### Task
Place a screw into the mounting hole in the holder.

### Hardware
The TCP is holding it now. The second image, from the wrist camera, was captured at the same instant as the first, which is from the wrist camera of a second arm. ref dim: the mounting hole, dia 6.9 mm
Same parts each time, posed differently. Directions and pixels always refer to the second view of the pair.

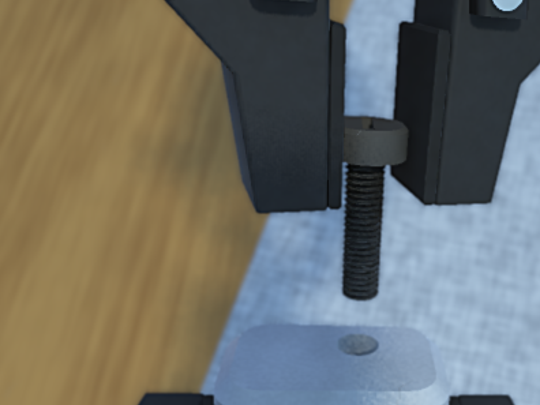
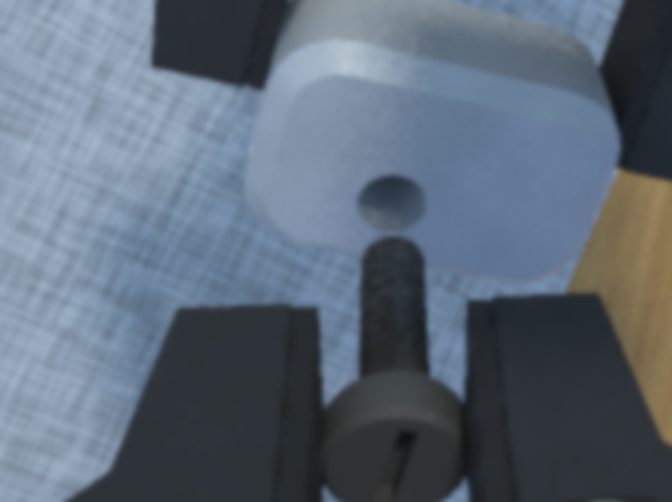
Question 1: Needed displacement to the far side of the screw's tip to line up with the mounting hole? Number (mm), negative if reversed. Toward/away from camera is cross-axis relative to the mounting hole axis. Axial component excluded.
0.0
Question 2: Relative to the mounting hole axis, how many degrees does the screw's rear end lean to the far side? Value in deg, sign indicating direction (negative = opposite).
0
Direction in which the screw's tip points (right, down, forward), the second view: [-0.14, -0.49, 0.86]

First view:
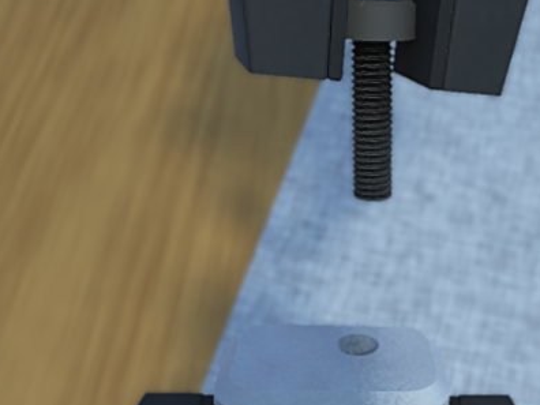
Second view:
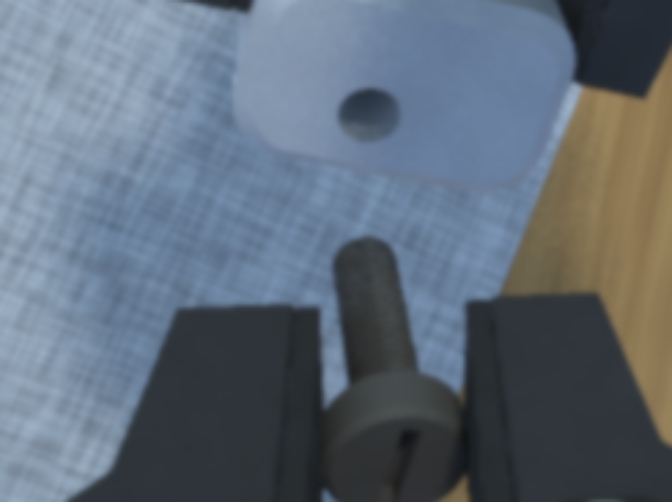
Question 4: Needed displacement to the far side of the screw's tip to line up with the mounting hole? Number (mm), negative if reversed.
-1.1
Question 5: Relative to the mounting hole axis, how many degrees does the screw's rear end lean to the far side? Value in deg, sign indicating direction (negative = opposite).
0
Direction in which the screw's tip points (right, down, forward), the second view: [-0.25, -0.49, 0.83]

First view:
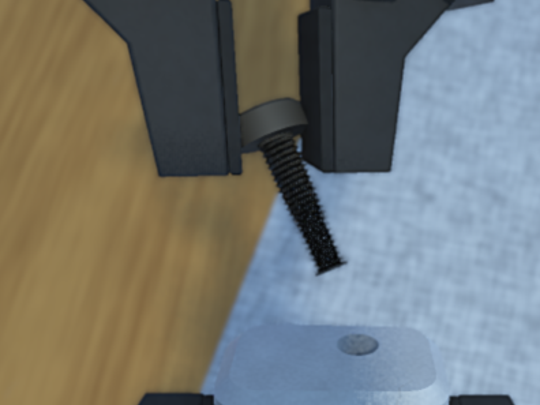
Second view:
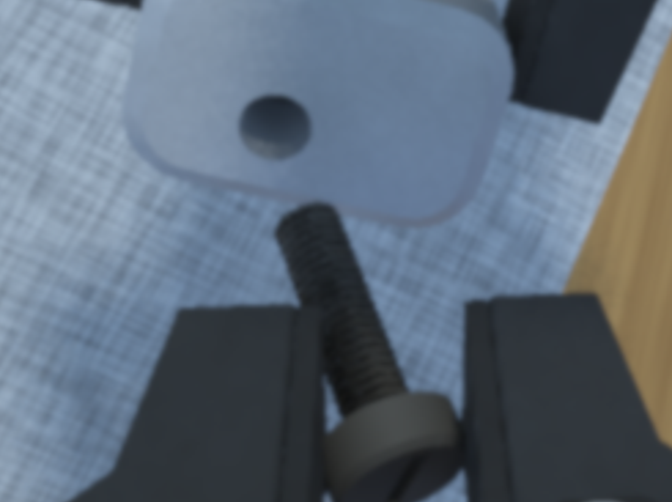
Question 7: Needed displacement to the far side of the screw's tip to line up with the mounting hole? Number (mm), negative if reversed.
-3.6
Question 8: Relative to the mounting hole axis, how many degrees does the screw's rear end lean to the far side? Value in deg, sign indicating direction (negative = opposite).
24
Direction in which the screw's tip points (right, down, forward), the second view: [-0.42, -0.72, 0.56]

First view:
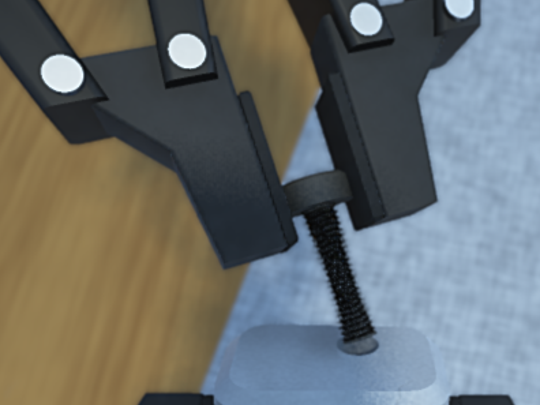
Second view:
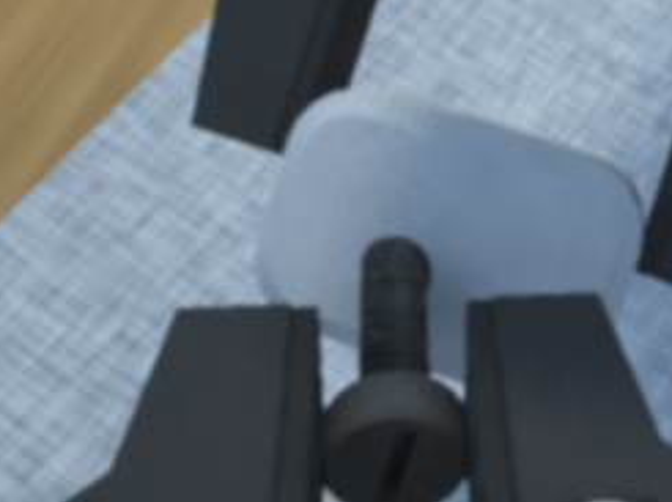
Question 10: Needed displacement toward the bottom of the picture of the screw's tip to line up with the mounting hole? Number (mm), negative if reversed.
1.4
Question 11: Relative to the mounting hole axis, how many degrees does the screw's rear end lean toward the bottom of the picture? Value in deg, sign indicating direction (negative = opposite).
29
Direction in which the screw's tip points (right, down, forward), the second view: [-0.14, -0.49, 0.86]

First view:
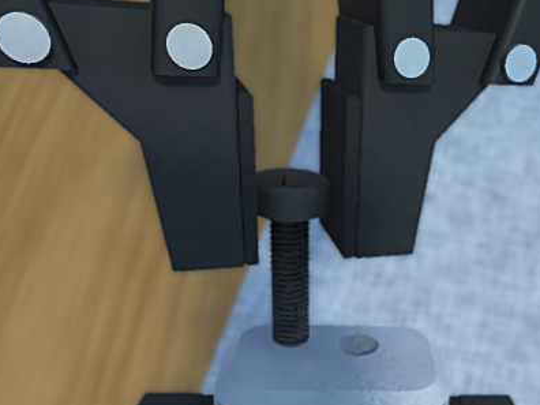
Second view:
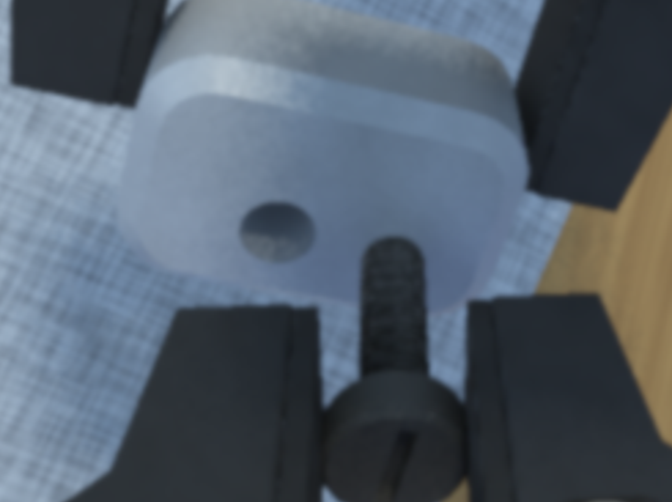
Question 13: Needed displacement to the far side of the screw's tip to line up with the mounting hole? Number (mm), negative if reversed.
-2.0
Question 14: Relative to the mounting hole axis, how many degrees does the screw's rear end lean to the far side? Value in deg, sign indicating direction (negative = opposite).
0
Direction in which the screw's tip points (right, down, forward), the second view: [-0.14, -0.49, 0.86]

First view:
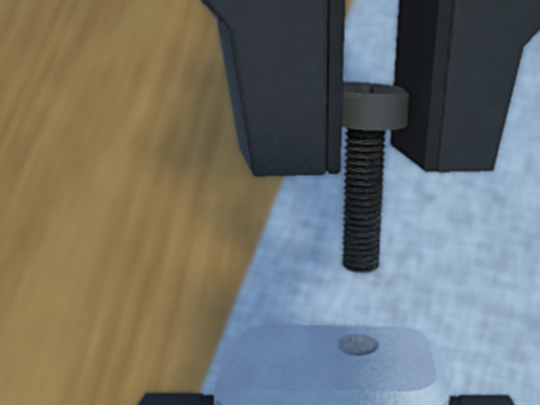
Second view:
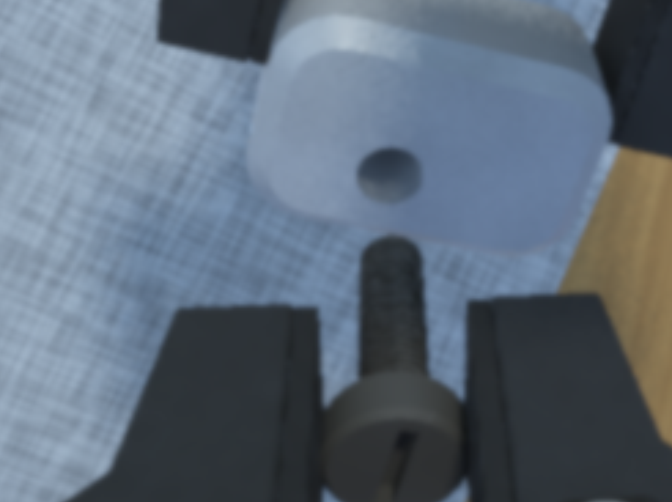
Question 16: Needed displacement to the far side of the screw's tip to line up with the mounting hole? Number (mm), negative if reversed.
-0.2
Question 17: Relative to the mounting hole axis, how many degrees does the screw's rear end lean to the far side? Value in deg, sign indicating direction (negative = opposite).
0
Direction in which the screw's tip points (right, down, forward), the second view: [-0.15, -0.50, 0.85]
